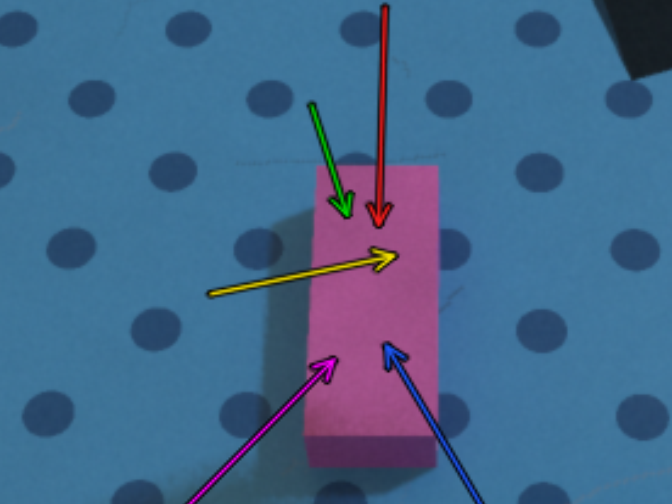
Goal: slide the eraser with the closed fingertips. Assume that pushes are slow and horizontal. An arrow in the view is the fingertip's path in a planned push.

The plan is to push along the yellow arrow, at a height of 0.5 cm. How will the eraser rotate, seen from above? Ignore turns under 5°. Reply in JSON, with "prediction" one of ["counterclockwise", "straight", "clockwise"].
{"prediction": "clockwise"}
